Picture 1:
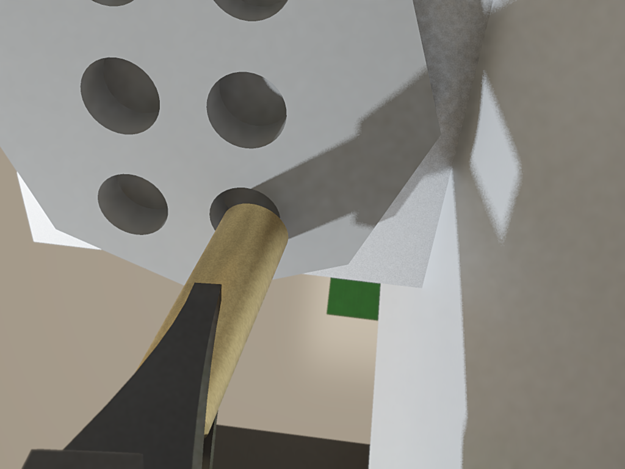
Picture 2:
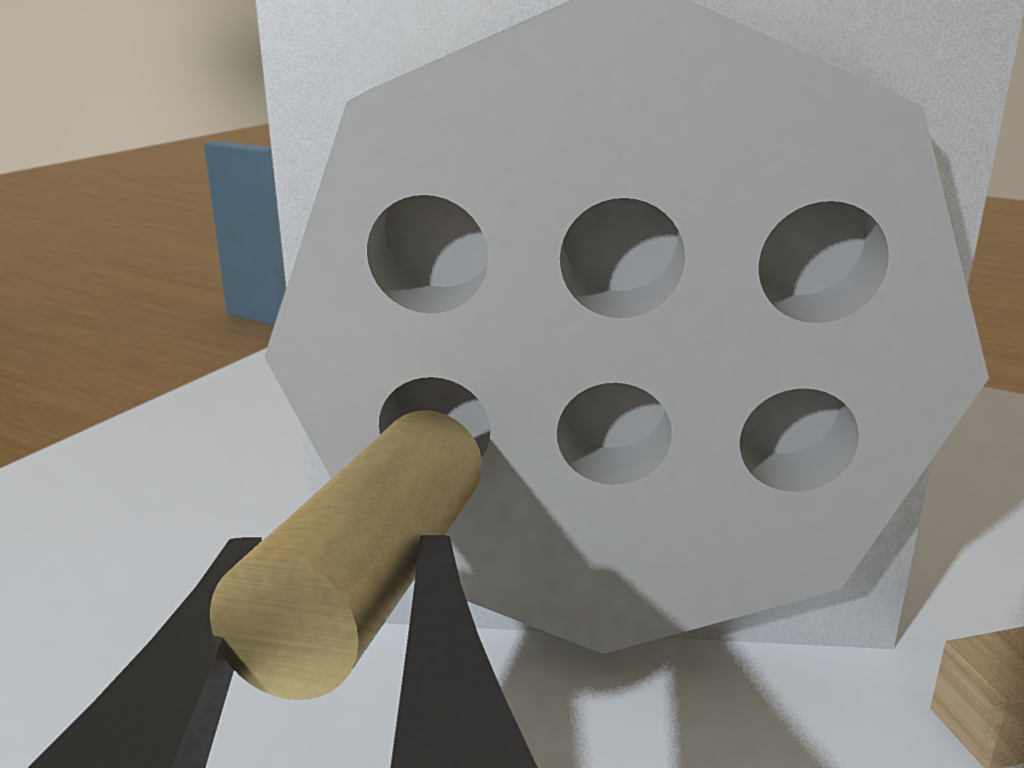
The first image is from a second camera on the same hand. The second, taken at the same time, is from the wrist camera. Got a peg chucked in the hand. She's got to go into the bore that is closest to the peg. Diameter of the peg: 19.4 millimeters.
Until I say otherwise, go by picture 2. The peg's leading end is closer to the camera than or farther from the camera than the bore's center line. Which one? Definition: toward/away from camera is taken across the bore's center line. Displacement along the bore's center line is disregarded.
Farther
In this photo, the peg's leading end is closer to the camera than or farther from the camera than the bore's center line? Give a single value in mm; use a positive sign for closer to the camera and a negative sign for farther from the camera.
-3.8
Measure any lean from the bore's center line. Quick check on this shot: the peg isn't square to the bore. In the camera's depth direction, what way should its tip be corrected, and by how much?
Toward the camera, 5°
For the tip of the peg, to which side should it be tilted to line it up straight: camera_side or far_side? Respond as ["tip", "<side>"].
["tip", "camera_side"]
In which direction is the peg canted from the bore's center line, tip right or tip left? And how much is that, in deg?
10° right
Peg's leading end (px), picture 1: (255, 230)
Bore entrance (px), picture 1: (244, 218)
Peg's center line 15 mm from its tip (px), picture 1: (237, 267)
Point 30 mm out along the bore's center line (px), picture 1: (221, 284)
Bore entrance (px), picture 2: (434, 428)
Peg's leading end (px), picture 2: (430, 461)
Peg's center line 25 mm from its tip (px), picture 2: (381, 516)
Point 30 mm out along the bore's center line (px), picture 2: (403, 515)
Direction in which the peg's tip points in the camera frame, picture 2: [0.22, -0.26, 0.94]
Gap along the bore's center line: 5.4 mm
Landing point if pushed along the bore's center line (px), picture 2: (434, 447)
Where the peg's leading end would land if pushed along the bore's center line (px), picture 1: (258, 220)
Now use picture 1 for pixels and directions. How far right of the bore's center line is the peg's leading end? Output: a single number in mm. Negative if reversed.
3.8
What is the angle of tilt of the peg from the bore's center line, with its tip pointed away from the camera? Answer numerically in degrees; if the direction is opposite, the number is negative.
-10
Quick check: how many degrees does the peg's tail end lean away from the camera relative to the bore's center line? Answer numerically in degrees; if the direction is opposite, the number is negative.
10
